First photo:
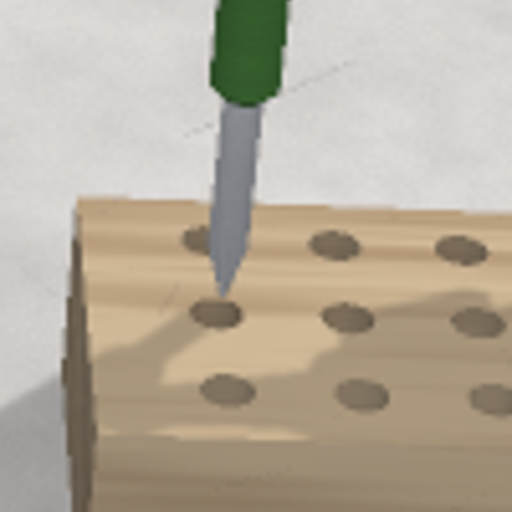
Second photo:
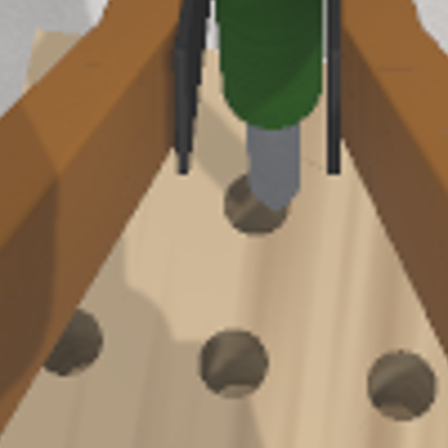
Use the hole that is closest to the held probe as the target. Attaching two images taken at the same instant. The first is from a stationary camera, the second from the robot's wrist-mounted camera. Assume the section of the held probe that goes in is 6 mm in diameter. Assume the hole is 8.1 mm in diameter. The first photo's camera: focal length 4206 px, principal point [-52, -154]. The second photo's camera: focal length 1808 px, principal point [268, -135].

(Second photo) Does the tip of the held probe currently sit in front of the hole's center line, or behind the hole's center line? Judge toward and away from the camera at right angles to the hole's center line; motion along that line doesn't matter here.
In front

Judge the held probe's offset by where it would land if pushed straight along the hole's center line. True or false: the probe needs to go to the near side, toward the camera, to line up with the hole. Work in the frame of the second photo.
False
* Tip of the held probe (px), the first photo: [222, 296]
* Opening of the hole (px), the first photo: [217, 313]
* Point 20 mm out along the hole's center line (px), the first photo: [229, 199]
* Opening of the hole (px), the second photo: [256, 203]
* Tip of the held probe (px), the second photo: [275, 208]
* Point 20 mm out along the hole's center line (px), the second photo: [253, 140]
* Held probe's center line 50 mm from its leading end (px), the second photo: [270, 26]
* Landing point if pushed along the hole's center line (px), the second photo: [276, 212]
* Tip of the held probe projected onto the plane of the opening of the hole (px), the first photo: [221, 304]
